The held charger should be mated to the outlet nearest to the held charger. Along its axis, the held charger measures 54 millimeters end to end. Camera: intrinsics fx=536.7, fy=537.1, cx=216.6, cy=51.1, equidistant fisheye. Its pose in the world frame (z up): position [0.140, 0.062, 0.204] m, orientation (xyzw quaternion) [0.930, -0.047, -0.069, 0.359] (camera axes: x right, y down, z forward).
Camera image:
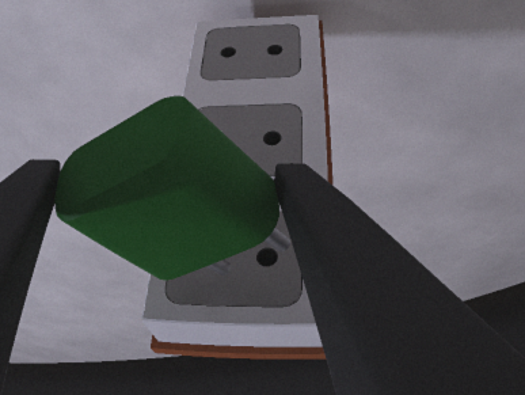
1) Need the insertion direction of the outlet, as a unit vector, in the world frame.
[0.02, -1.00, 0.00]
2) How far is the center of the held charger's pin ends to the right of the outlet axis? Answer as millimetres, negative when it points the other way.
5.1
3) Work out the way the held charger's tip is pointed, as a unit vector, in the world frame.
[0.47, -0.88, -0.01]
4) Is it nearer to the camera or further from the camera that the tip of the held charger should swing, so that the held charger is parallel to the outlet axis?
Further
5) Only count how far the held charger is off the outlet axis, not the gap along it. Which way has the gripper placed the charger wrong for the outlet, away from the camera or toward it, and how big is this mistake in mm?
Toward the camera, 7.6 mm.
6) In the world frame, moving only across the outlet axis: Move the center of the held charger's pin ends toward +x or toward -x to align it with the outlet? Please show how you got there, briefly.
Move to the right ≈ -5.1 mm, along [0.96, 0.02, -0.29]
Move further from the camera ≈ 7.6 mm, along [-0.29, 0.00, -0.96]
x: -5.1 × 0.96 + 7.6 × -0.29 = -7.1 mm
Answer: -x
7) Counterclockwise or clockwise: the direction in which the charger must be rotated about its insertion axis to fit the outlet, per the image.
clockwise
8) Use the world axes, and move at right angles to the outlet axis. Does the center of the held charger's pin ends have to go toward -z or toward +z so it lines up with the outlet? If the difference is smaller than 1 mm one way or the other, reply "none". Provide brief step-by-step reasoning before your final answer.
Move to the right ≈ -5.1 mm, along [0.96, 0.02, -0.29]
Move further from the camera ≈ 7.6 mm, along [-0.29, 0.00, -0.96]
z: -5.1 × -0.29 + 7.6 × -0.96 = -5.8 mm
Answer: -z
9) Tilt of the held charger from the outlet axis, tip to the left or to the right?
Right
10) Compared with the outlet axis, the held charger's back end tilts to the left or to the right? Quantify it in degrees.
26° left
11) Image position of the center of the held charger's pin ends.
(253, 257)
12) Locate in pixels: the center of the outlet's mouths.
(235, 257)
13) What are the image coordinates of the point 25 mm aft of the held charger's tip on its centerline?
(197, 218)
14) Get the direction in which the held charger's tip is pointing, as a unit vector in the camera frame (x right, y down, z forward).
[0.59, 0.62, 0.52]
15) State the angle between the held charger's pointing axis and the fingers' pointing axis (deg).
74
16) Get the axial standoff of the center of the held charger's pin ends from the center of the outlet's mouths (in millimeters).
11.8
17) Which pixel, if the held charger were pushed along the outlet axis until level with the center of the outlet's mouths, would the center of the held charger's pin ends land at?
(257, 274)
